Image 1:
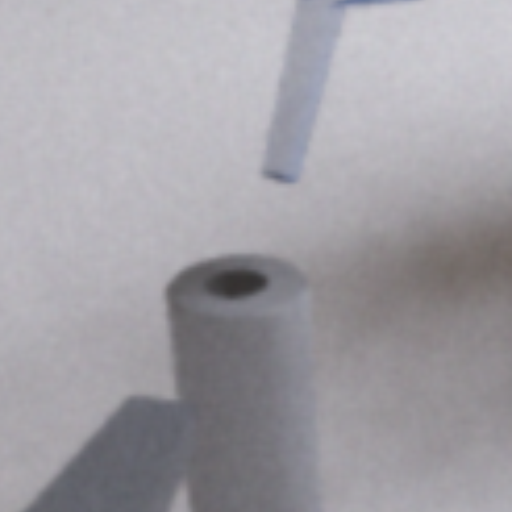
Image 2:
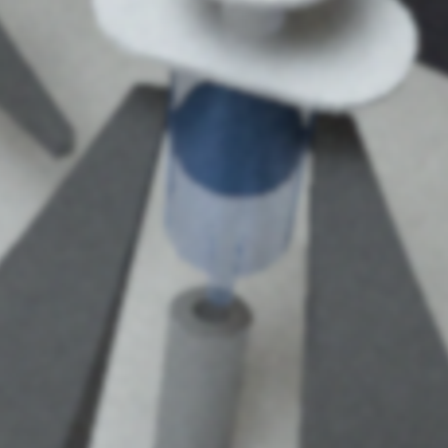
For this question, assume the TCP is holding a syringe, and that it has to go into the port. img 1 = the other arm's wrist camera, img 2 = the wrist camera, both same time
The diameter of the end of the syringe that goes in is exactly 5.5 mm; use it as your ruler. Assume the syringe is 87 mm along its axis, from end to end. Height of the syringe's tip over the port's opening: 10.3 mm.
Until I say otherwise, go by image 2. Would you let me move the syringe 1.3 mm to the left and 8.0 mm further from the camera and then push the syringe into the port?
No. Swing the syringe's top 21 degrees further from the camera, pivoting on its tip. Then make that move, and slide it straight in.
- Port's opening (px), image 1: [236, 283]
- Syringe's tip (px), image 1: [279, 177]
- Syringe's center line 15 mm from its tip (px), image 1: [310, 49]
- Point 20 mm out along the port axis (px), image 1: [221, 120]
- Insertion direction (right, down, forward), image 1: [0.03, 0.86, 0.51]
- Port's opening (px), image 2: [211, 311]
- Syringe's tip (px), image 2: [220, 294]
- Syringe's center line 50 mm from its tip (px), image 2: [241, 119]
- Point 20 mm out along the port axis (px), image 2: [223, 225]
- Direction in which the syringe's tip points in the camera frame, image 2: [-0.06, 0.67, 0.74]
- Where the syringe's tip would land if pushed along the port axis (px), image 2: [213, 339]
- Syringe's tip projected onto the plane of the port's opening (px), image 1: [284, 259]
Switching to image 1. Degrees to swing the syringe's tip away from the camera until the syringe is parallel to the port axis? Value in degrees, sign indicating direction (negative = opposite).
12
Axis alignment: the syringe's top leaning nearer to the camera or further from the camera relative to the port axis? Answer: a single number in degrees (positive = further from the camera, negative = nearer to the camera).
12
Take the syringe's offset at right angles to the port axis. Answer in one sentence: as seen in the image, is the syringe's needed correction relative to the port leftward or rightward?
Its needed correction is leftward.
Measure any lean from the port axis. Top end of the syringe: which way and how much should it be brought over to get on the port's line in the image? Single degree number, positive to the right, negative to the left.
-18°
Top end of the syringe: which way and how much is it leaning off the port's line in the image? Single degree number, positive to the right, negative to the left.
18°
